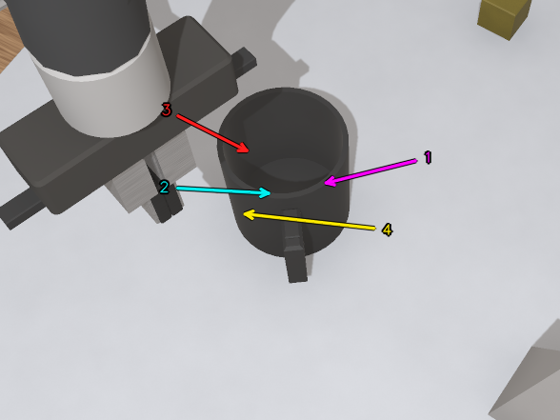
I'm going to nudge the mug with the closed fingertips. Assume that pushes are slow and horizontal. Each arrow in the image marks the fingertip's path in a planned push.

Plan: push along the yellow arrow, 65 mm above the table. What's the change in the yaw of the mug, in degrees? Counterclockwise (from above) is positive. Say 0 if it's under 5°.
-32
